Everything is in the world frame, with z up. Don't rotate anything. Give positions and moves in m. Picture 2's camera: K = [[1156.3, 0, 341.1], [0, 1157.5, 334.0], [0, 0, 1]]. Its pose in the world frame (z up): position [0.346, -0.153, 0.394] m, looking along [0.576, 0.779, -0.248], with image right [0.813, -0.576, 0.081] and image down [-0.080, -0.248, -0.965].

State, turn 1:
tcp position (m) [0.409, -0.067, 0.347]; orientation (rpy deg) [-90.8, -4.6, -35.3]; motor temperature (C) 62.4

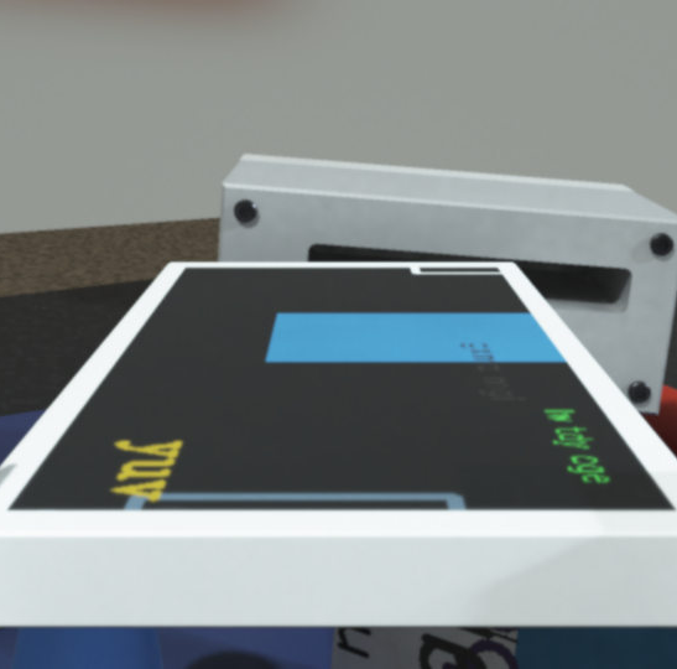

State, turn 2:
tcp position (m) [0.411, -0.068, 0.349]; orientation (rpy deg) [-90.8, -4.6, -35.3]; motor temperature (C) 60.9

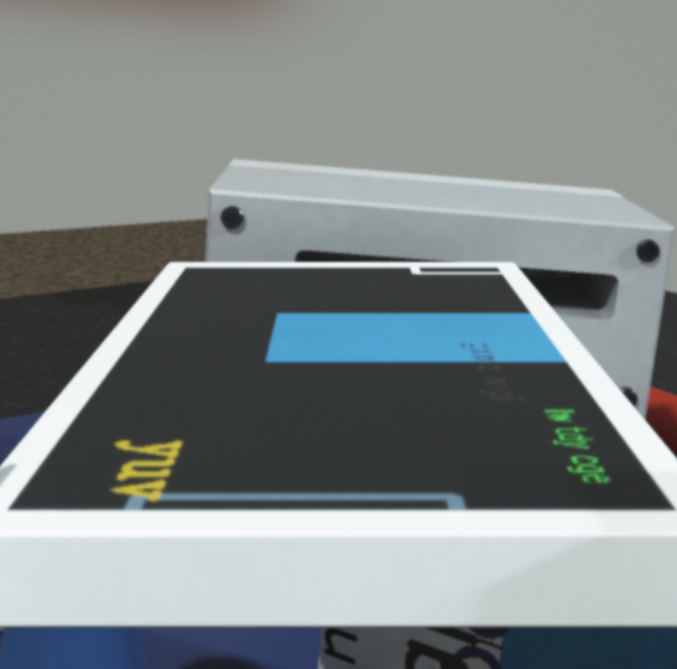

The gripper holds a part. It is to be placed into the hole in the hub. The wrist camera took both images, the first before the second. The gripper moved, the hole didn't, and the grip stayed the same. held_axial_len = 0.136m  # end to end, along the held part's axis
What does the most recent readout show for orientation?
[-90.8, -4.6, -35.3]
